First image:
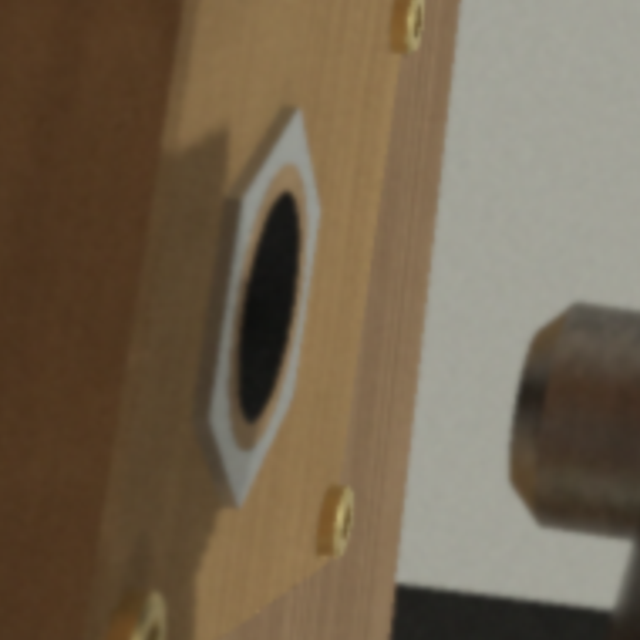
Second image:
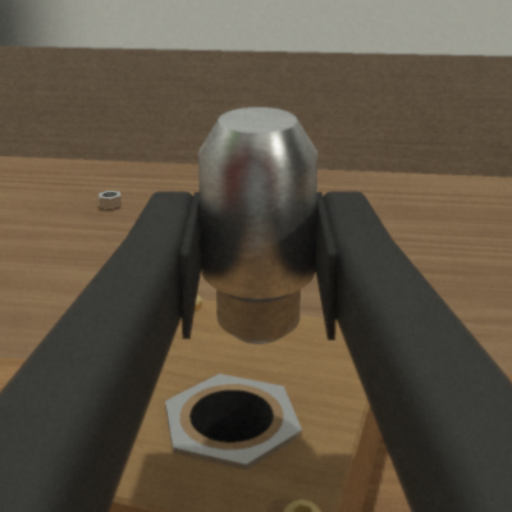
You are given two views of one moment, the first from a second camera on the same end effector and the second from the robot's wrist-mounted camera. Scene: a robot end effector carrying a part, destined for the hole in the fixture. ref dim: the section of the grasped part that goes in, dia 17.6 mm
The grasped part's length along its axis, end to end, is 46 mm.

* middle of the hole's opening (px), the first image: (269, 305)
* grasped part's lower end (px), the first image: (526, 408)
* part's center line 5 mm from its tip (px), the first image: (589, 417)
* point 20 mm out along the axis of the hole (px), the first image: (523, 337)
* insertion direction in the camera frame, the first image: [-0.99, -0.12, 0.01]
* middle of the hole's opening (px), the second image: (231, 414)
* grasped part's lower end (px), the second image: (258, 326)
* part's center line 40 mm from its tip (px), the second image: (257, 149)
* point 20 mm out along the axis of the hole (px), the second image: (230, 330)
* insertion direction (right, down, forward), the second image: [0.01, 0.98, 0.19]
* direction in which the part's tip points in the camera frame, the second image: [0.01, 0.97, 0.26]
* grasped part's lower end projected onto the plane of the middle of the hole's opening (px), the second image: (258, 414)
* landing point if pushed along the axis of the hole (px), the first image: (265, 376)
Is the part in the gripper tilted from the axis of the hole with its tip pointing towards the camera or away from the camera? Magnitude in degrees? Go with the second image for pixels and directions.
away, 4.1 degrees
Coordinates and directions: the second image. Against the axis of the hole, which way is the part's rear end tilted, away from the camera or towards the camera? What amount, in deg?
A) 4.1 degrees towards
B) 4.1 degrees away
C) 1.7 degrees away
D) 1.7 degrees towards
A
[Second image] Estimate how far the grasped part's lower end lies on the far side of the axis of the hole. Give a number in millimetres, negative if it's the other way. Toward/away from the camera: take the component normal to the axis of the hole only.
+0.1
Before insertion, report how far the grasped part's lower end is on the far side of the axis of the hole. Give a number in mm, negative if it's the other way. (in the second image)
+0.1
